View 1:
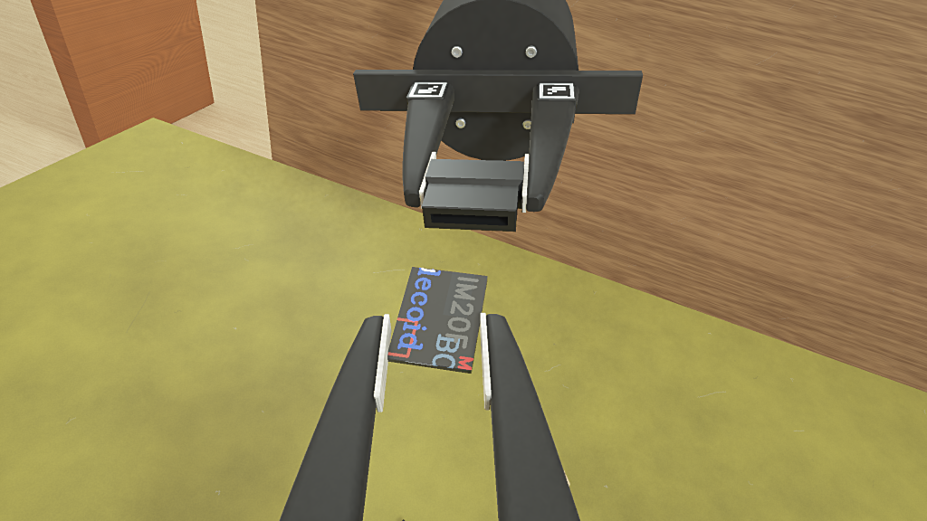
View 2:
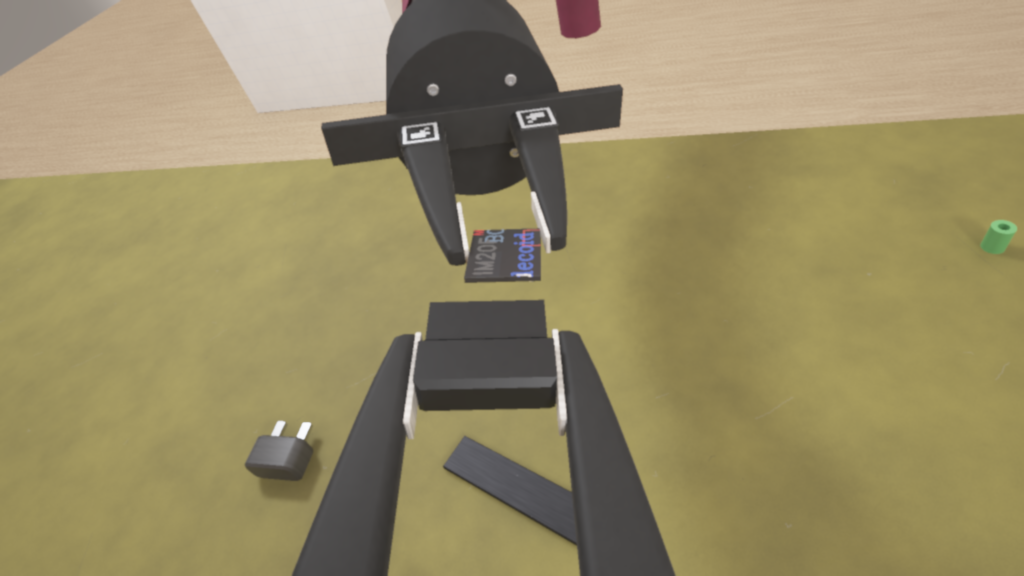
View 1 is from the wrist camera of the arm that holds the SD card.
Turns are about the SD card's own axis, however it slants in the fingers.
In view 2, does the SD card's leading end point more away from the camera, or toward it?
Toward
